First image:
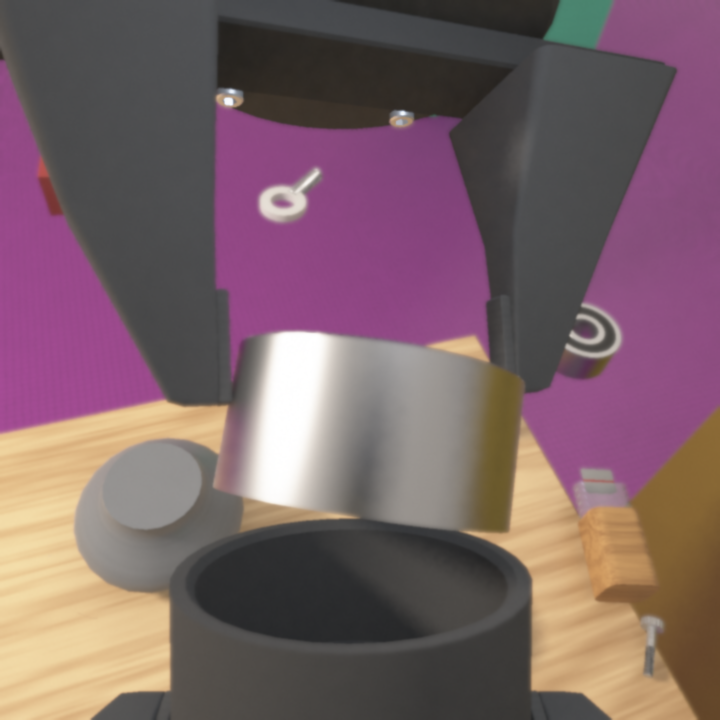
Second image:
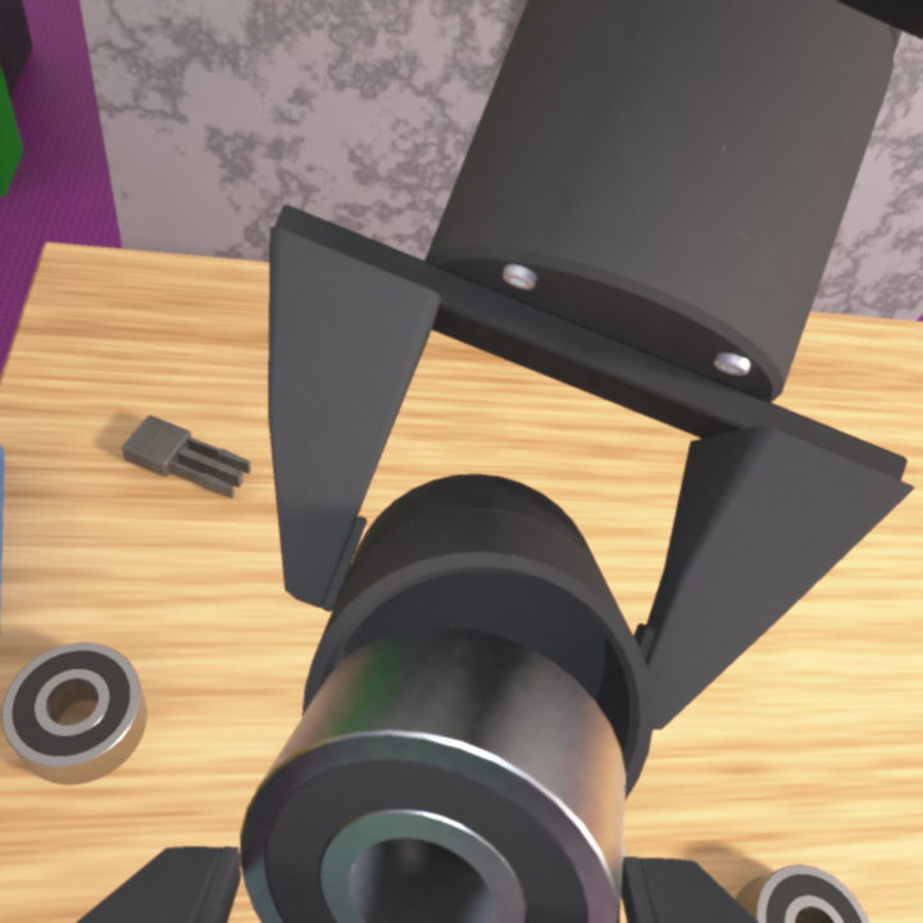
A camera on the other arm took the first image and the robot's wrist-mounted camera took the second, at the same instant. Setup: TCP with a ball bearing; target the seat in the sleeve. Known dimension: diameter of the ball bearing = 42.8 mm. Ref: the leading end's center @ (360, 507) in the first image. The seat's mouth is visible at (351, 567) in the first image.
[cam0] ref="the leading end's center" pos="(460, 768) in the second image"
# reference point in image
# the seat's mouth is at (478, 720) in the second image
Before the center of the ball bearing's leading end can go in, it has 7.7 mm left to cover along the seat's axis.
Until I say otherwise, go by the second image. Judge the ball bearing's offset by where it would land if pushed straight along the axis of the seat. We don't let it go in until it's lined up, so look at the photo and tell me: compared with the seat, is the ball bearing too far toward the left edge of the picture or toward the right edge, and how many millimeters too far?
Toward the left edge, 2 mm
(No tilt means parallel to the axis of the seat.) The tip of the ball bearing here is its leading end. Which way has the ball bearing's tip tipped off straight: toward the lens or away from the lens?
Toward the lens, by 8°.
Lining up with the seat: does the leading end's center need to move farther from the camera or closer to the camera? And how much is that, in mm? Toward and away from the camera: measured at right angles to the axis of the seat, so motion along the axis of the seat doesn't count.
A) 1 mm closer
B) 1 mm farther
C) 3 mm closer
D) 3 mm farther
C
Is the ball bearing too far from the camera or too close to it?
Too far from the camera, by 3 mm.
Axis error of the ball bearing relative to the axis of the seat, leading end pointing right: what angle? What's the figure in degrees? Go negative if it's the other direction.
12
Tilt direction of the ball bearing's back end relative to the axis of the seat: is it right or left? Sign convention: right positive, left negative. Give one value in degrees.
-12
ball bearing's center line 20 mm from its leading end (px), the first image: (379, 373)
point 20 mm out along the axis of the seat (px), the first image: (351, 426)
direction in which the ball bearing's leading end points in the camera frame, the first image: [-0.15, 0.98, -0.17]
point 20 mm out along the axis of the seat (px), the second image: (481, 807)
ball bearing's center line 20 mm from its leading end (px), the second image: (422, 891)
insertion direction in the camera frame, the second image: [0.00, -0.20, 0.98]
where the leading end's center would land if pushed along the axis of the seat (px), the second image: (460, 738)
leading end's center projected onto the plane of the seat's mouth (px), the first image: (360, 558)
